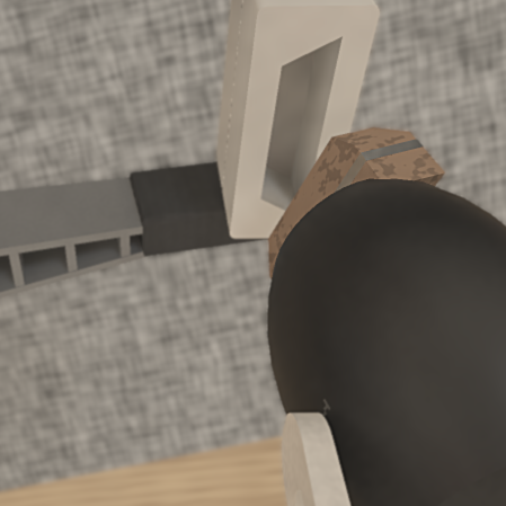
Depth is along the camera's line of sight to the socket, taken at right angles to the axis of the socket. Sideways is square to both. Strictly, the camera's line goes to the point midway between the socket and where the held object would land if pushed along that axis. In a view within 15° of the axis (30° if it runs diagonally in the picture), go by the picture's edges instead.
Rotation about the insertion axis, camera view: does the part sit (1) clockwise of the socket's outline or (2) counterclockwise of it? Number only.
1

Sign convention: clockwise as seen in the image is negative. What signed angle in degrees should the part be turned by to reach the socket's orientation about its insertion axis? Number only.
20

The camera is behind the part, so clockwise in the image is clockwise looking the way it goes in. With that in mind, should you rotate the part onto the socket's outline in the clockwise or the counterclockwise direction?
Rotate it in the counterclockwise direction.

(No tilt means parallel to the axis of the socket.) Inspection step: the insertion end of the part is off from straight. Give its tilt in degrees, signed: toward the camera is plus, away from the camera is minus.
4°

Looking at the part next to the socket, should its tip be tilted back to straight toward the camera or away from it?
Its tip should be tilted back away from the camera.

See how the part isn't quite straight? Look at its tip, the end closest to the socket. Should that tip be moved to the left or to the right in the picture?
Right

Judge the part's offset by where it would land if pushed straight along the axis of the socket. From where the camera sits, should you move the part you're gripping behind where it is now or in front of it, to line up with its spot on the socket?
In front

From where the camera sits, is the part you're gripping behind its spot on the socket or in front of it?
Behind

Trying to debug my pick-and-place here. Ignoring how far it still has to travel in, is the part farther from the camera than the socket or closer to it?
Farther
